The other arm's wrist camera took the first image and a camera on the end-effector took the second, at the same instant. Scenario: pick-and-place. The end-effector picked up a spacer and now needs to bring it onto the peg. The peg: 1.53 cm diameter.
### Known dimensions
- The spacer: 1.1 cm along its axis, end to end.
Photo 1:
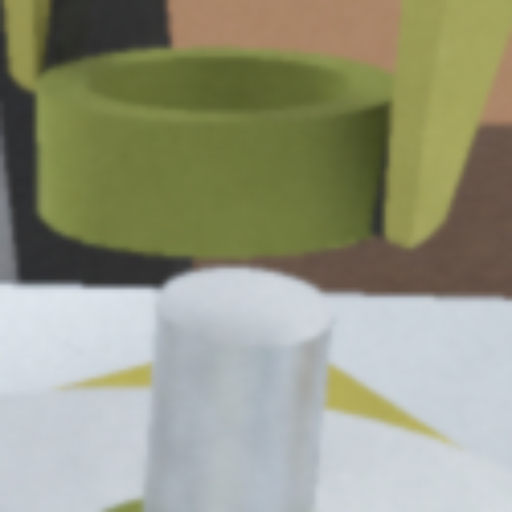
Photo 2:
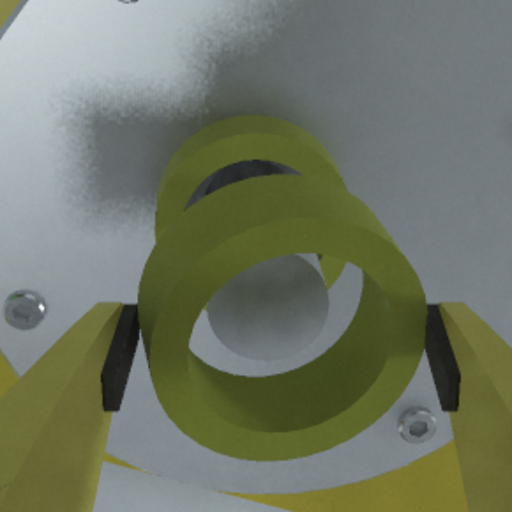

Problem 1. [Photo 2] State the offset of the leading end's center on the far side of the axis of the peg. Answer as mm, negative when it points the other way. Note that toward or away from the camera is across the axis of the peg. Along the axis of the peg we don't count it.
-6.6
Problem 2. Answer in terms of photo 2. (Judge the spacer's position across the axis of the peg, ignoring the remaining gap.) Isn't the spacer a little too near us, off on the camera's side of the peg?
Yes
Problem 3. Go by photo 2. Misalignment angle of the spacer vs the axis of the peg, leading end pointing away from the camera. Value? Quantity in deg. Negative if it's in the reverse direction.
-8
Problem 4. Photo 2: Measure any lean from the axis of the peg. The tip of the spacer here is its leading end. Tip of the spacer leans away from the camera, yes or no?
No
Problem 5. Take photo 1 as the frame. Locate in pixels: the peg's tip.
(245, 306)
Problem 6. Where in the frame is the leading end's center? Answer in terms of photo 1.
(220, 212)
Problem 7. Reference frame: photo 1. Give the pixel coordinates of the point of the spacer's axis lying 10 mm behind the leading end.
(220, 91)
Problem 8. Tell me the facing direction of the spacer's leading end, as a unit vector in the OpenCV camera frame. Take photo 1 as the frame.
[-0.01, 0.91, 0.42]
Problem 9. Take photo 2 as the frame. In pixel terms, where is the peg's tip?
(268, 306)
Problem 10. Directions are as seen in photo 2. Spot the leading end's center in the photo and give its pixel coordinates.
(269, 295)
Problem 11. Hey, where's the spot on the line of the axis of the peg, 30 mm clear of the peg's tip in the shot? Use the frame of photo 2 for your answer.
(289, 434)
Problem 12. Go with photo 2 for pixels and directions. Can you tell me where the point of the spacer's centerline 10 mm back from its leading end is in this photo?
(290, 343)
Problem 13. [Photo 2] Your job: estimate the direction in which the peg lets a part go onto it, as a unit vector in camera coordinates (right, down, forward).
[-0.08, -0.38, 0.92]
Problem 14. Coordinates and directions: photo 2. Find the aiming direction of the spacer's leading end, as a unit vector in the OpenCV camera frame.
[-0.23, -0.47, 0.85]
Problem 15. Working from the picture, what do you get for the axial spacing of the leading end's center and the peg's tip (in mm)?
11.3 mm
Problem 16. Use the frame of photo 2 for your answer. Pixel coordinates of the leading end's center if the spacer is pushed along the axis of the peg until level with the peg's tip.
(262, 257)
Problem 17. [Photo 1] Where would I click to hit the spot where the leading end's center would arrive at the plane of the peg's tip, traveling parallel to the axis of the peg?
(210, 335)
